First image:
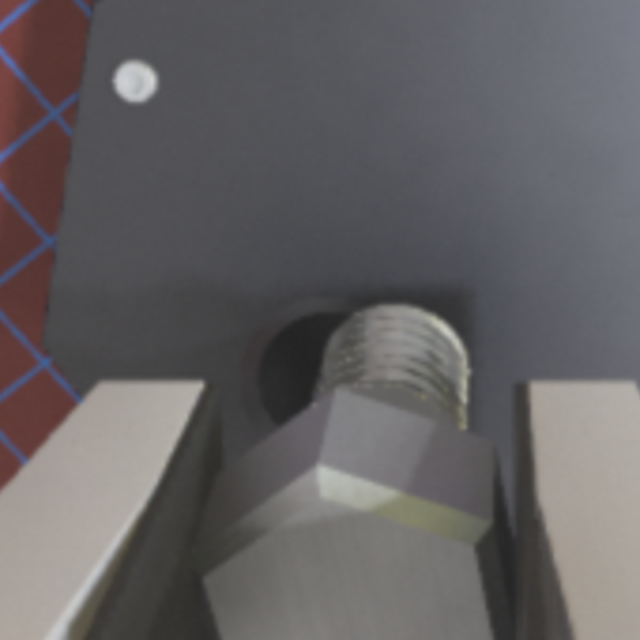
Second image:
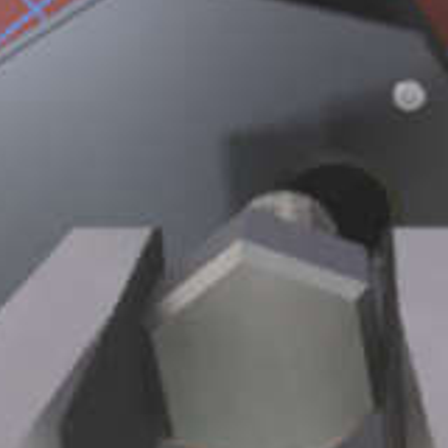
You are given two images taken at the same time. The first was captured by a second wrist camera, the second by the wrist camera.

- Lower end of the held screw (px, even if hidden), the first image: (396, 366)
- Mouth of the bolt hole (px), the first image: (330, 384)
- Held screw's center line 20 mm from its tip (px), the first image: (379, 468)
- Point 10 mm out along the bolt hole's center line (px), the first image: (320, 420)
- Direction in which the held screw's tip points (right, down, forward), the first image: [0.02, -0.44, 0.90]
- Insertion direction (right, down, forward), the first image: [0.00, -0.31, 0.95]
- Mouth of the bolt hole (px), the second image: (335, 216)
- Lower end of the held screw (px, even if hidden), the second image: (285, 240)
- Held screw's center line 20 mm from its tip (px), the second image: (276, 291)
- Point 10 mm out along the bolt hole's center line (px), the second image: (333, 248)
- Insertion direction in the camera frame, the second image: [0.00, -0.40, 0.92]
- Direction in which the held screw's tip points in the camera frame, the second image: [-0.02, -0.25, 0.97]
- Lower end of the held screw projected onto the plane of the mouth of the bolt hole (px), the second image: (285, 234)
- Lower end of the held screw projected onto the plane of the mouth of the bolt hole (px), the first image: (397, 359)
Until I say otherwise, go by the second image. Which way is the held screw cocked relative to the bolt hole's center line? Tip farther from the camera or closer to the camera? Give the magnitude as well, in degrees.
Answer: 8.7 deg farther
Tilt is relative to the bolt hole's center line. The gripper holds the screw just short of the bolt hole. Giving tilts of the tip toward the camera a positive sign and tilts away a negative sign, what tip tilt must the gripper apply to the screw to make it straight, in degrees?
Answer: +8.7°
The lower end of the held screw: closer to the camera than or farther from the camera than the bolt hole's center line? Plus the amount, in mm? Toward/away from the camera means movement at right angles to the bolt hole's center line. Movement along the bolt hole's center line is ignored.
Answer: 4 mm farther
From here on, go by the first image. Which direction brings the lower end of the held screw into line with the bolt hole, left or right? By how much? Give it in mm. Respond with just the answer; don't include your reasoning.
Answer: 6 mm left
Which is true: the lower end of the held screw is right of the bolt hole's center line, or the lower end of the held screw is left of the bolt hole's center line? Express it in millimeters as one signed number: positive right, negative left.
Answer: 6
